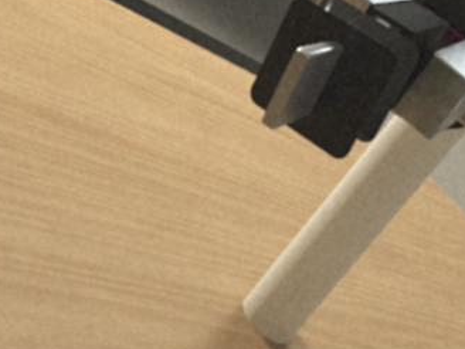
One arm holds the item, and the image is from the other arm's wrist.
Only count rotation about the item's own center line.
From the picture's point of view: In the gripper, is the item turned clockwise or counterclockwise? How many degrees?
counterclockwise, 7.9°
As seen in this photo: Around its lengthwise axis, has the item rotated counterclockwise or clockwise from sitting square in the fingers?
counterclockwise
